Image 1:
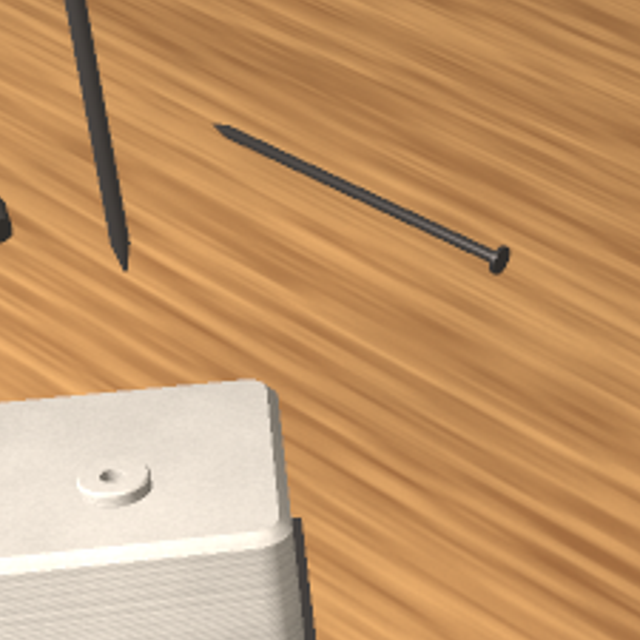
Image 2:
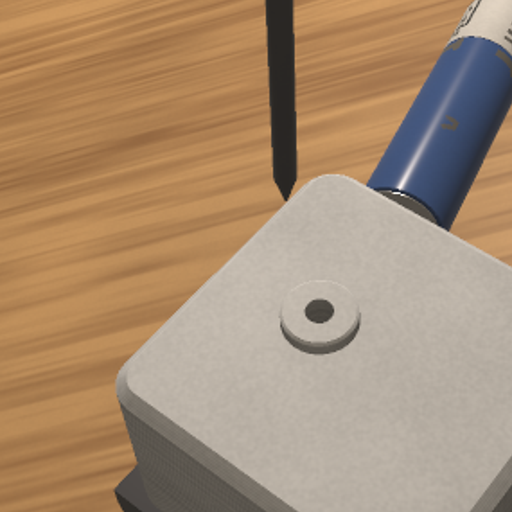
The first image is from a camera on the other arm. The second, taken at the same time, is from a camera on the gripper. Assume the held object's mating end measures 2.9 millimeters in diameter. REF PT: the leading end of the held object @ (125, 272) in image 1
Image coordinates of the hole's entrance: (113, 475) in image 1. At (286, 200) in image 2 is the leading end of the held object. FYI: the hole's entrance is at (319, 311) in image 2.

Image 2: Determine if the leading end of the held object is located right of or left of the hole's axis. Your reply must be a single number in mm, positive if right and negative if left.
-3.1
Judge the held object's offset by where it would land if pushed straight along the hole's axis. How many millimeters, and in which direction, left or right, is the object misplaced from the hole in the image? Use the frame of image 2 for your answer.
3.1 mm, left
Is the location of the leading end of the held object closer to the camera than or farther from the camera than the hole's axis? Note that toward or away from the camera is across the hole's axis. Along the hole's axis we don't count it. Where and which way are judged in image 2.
Closer
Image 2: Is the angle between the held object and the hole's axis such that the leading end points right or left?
Left
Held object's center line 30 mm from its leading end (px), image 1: (87, 65)
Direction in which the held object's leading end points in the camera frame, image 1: [0.06, 0.83, 0.55]
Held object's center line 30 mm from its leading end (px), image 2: (279, 13)
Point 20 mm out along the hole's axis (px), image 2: (312, 223)
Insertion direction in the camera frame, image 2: [0.06, 0.67, 0.74]
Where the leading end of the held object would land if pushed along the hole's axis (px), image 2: (300, 349)
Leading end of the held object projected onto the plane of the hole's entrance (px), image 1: (156, 465)
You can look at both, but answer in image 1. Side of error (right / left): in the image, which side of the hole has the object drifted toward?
Right
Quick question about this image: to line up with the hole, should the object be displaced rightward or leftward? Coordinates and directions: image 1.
It should be displaced leftward.
